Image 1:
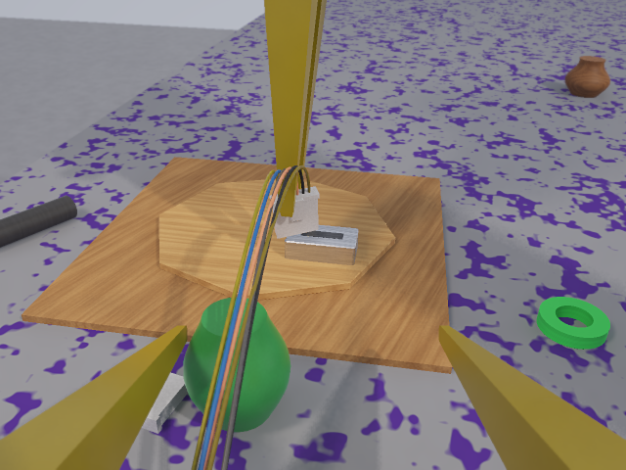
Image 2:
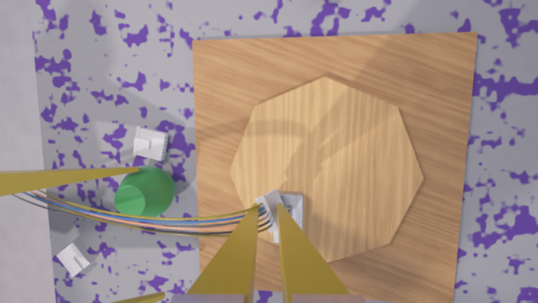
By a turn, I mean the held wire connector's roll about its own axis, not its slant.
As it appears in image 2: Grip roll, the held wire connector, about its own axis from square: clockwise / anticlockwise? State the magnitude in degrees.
25 degrees anticlockwise

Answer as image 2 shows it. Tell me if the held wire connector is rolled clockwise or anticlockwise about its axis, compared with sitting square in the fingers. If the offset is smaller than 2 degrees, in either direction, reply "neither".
anticlockwise

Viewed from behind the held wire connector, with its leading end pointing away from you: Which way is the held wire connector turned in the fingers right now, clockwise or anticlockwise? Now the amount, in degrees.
25 degrees anticlockwise
